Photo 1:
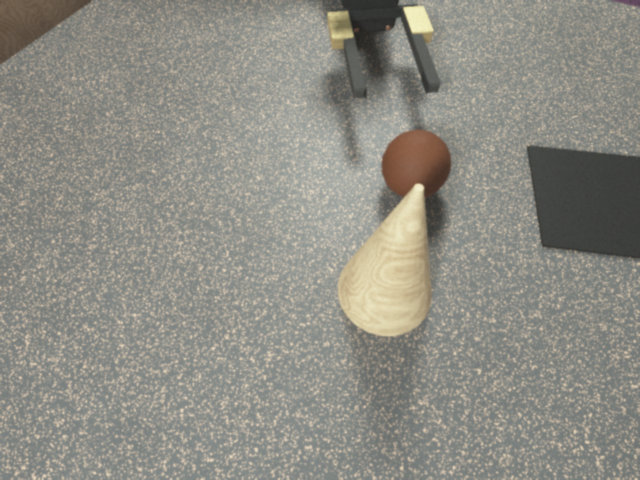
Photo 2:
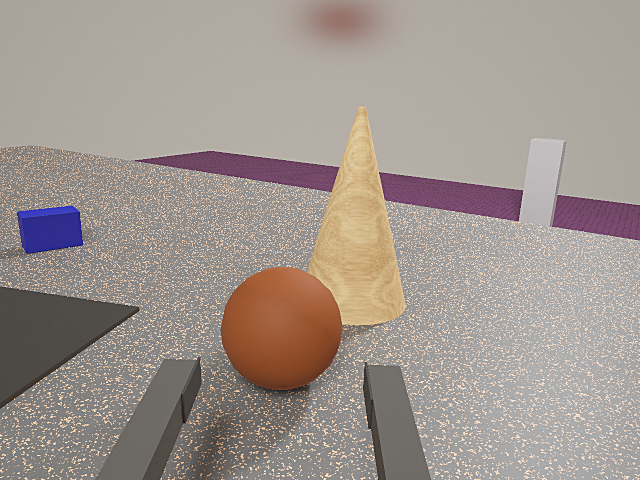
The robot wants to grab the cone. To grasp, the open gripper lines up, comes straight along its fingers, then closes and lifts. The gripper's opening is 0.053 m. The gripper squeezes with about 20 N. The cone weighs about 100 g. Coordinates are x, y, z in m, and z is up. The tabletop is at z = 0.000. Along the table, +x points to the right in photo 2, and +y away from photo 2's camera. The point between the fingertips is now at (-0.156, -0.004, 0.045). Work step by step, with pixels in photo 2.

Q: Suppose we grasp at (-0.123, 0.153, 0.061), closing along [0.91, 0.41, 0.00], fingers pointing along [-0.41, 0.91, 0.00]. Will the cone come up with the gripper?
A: Open fingertips: (315, 216) and (391, 210)
Their height above the table: 0.061 m
Way in: clear.
The fingers overlap it by 0.016 m from their tips.
Width at the pads: 0.039 m
Once gripped, the pads press on it about 20° from head-on.
Weight: about 100 g
Center of mass: (354, 253)
The pads can hold that.
Answer: Yes
